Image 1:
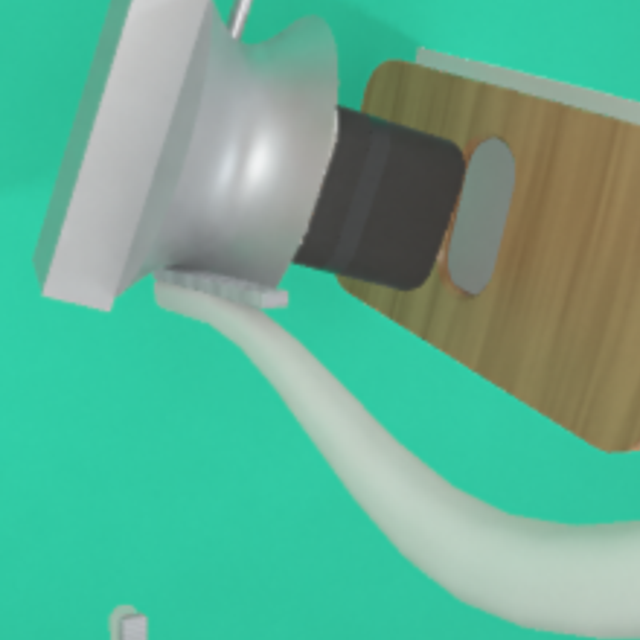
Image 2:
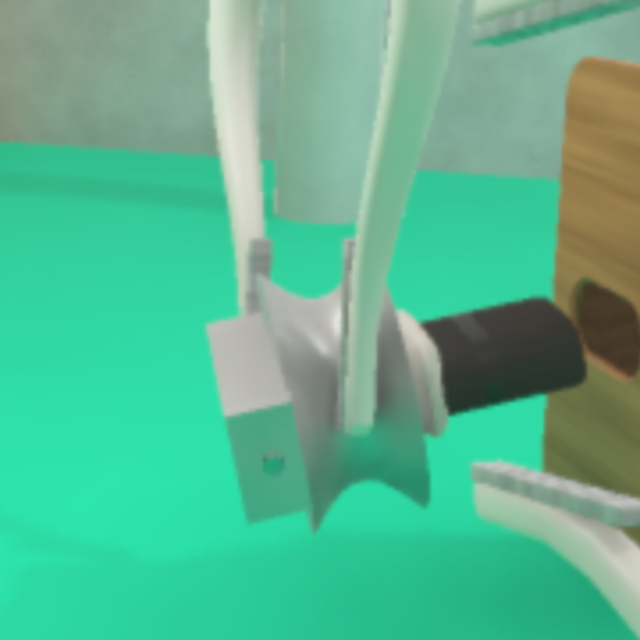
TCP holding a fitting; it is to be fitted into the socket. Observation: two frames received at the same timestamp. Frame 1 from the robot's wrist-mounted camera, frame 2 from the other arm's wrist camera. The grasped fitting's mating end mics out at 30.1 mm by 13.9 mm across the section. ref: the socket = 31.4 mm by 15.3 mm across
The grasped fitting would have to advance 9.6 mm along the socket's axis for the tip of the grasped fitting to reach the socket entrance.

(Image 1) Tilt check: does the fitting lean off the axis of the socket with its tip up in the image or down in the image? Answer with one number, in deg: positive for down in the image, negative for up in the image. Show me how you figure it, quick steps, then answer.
Tip at (432, 217)
50 mm back along its center line: (191, 149)
If it were straight, that would be at (202, 199)
The difference has a component of 50.7 px up in the image
At about 5.87 px/mm, that's 50.7 / 5.87 = 8.6 mm
Its tail end leans asin(8.6 / 50) = 10° that way, so its tip points down in the image
So: 10
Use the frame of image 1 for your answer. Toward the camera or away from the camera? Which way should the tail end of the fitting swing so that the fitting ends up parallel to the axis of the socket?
toward
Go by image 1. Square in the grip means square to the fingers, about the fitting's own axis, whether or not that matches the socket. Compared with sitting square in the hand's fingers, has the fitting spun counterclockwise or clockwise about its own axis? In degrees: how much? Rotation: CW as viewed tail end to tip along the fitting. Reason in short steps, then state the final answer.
Across its tip, its midline runs from (408, 286) to (456, 147)
Square in the fingers, that would run from (413, 289) to (450, 146)
So it's rolled about 9° clockwise
So: clockwise, 9 deg
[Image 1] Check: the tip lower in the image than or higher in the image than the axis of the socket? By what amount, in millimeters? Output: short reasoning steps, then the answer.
Tip at (432, 217), socket at (475, 217)
Gap along the axis ≈ 9.6 mm
Pushed straight in, it lands at (469, 220)
Its miss has a component of 3.8 px down in the image
Scale that way ≈ 5.15 px/mm
Offset = 3.8 / 5.15 = 0.7 mm
So: lower, 0.7 mm
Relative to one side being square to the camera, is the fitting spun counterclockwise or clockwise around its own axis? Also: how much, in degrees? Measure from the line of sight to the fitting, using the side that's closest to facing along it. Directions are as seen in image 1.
clockwise, 7 deg
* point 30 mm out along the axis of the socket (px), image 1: (352, 207)
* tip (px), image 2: (562, 338)
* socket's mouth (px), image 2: (603, 328)
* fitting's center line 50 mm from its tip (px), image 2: (322, 392)
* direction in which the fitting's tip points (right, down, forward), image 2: [0.97, -0.21, 0.13]
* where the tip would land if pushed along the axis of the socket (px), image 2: (605, 336)
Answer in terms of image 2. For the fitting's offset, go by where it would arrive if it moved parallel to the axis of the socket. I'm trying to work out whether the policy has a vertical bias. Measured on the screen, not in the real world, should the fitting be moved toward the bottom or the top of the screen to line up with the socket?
Top
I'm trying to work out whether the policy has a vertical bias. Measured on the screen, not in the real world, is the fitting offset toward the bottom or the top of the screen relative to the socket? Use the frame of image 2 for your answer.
Bottom
